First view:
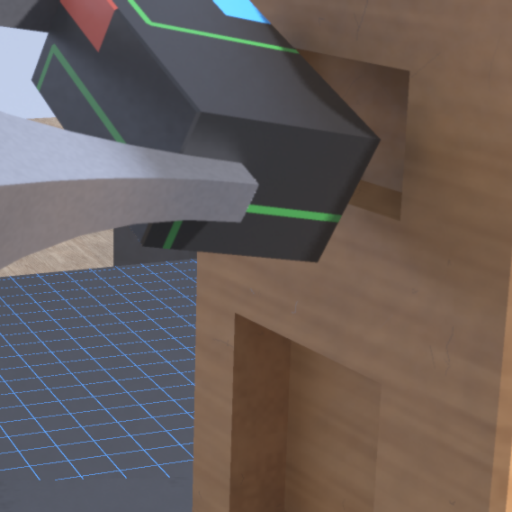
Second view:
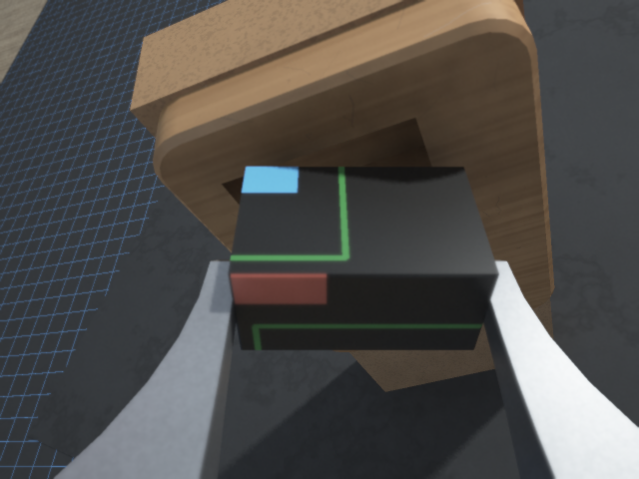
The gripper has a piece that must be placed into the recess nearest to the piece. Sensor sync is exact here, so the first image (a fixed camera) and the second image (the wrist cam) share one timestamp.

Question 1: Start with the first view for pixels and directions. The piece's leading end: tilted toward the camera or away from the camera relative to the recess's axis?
Away

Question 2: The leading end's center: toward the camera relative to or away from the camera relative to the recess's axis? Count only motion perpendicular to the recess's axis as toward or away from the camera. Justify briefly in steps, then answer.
The first view: leading end at [279, 121], recess at [312, 122]
The second view: leading end at [352, 205], recess at [331, 182]
Let g be the gap along the axis, d the offset away from the first view's camera, and s the offset downward in the first view
s ≈ -0.6 mm
In the first view it looks 4.5 mm out along the axis: 0.81 g + 0.59 d = 4.5
In the second view it looks 3.6 mm across the axis (right is positive): -0.88 d + 0.47 s = 3.6
Solving: g = 8.8 mm, d = -4.4 mm
Final answer: Toward

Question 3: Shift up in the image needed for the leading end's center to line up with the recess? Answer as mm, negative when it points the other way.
-0.6

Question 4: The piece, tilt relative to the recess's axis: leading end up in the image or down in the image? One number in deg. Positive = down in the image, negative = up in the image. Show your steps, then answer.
Leading end at [279, 121]
20 mm back along its center line: [158, 102]
If it were straight, that would be at [155, 133]
The difference has a component of 30.5 px up in the image
At about 7.66 px/mm, that's 30.5 / 7.66 = 4.0 mm
Its rear end leans asin(4.0 / 20) = 12° that way, so its leading end points down in the image
Final answer: 12

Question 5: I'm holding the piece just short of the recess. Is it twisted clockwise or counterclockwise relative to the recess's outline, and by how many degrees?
Clockwise, 22 degrees.

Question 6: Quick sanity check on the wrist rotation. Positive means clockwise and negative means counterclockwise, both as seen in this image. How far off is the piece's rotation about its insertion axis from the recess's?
22°
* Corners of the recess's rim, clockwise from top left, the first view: [236, 36], [409, 70], [400, 221], [232, 165]
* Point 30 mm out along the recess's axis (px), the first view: [131, 140]
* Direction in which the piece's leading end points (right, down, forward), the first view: [0.84, 0.05, 0.54]
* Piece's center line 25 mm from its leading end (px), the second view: [359, 301]
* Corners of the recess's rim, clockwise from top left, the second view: [221, 183], [415, 117], [437, 182], [264, 235]
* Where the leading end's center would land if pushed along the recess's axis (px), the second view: [347, 172]
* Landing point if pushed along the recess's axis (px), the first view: [330, 116]

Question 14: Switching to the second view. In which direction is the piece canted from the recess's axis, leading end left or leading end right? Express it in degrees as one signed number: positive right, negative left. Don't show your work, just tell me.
3

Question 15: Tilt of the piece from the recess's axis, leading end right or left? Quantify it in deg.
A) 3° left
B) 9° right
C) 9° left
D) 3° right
D

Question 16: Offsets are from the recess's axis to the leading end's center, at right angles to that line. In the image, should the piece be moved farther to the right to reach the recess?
No

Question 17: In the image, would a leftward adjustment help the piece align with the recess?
Yes
